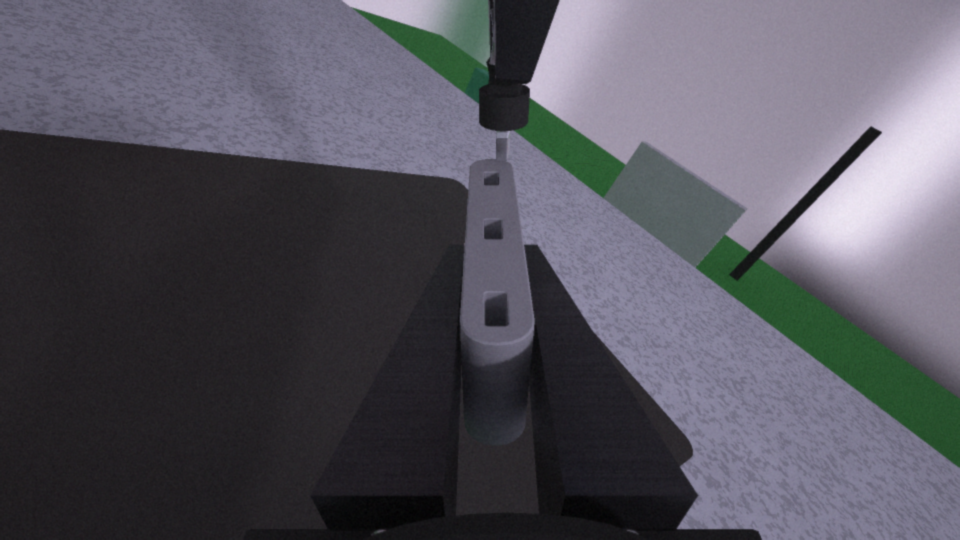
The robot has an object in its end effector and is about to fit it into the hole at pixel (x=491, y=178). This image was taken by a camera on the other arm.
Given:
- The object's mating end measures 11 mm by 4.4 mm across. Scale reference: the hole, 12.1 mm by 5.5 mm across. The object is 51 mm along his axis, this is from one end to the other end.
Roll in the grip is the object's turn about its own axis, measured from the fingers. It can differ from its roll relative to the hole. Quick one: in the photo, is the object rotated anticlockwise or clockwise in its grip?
It's rotated clockwise in its grip.

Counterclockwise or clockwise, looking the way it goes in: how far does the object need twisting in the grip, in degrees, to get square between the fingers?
counterclockwise, 9.6 degrees

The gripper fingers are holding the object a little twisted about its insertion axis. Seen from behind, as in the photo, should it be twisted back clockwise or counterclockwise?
Counterclockwise

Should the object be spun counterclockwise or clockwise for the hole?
Counterclockwise

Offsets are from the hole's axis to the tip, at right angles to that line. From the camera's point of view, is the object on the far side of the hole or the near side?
The far side

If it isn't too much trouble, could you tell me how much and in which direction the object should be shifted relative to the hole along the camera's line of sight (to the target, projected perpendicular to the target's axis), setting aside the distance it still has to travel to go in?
17 mm toward the camera

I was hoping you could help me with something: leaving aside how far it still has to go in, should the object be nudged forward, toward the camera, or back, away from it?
forward

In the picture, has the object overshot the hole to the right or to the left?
It has overshot to the right.
